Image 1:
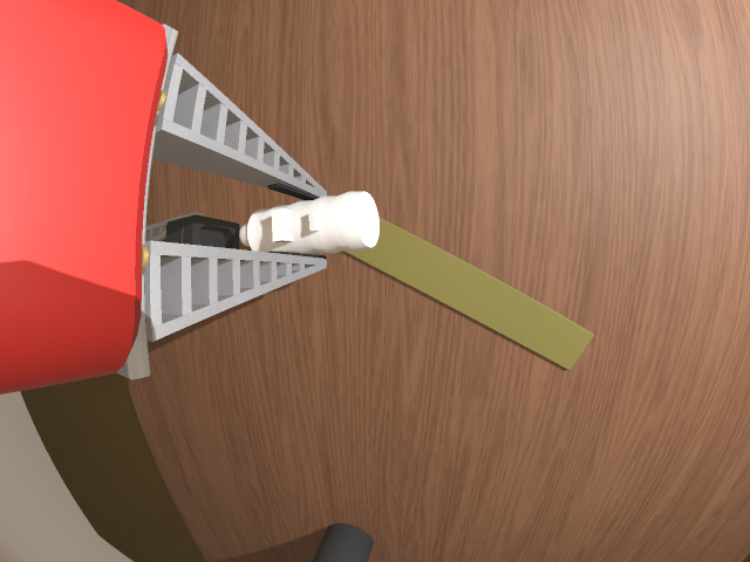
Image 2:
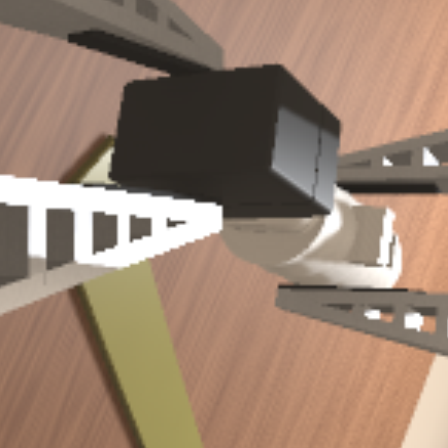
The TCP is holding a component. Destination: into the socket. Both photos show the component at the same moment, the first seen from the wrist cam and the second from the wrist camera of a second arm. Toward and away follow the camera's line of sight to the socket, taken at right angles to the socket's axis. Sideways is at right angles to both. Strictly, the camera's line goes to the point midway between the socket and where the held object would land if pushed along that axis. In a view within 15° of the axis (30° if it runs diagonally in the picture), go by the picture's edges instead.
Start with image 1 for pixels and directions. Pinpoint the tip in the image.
(255, 236)

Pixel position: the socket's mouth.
(217, 237)

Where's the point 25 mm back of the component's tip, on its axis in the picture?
(297, 229)

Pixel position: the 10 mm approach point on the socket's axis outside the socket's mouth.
(230, 235)

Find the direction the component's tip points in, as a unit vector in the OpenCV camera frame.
[-0.92, 0.05, 0.39]

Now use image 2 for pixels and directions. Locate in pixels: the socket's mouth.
(259, 170)

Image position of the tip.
(256, 200)

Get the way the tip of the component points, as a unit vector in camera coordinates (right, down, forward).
[-0.35, -0.21, -0.92]

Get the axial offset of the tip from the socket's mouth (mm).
17.1 mm

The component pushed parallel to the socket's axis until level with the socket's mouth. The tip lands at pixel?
(214, 172)

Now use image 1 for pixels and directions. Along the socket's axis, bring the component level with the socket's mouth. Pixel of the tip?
(231, 239)

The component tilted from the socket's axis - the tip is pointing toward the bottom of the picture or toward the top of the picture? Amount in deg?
down, 2°

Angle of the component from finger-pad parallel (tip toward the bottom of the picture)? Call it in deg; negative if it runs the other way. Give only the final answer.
3

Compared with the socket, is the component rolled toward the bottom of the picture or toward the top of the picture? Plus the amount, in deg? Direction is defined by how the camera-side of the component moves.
down, 4°

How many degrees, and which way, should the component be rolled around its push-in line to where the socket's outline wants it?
4° clockwise.

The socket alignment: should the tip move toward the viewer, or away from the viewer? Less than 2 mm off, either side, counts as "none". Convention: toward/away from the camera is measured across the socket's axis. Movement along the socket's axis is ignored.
toward

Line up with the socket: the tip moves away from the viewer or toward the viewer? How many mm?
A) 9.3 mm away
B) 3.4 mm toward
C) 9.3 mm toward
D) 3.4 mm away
C

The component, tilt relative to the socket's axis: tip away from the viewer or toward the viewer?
toward

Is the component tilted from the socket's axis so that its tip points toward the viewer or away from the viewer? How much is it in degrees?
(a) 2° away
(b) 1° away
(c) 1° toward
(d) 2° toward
d
